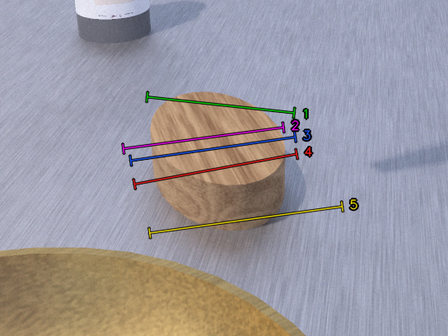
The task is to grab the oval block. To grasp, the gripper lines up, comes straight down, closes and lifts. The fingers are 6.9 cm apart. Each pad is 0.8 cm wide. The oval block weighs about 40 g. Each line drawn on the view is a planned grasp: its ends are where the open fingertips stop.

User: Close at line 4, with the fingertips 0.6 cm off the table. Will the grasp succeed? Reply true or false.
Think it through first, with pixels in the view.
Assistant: Open fingertips: [134, 184] and [296, 154]
Way in: clear.
The fingers overlap it by 1.3 cm from their tips.
Width at the pads: 5.0 cm
Once gripped, the pads press on it head-on.
Weight: about 40 g
Center of mass: [216, 153], 0.6 cm horizontally from the middle of where it's gripped
The pads can hold that.
Answer: true
